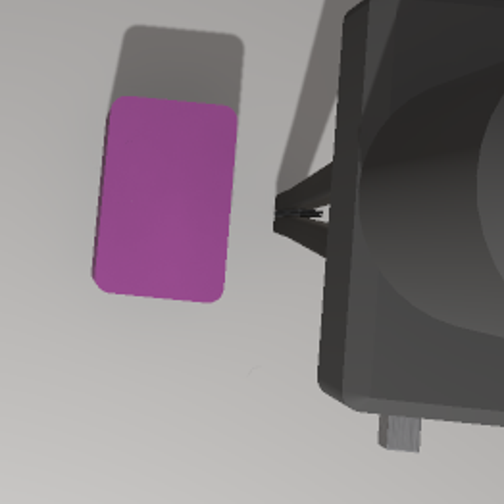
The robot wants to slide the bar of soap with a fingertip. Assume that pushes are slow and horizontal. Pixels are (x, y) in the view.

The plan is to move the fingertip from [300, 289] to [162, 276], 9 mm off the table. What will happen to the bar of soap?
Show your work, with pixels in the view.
In the view, it goes mostly left.
The center of mass is at [161, 199].
The push's line passes below the center of mass.
Pushing left, below the center of mass, turns it clockwise.
Answer: It slides, and turns clockwise by about 25° (seen from above).
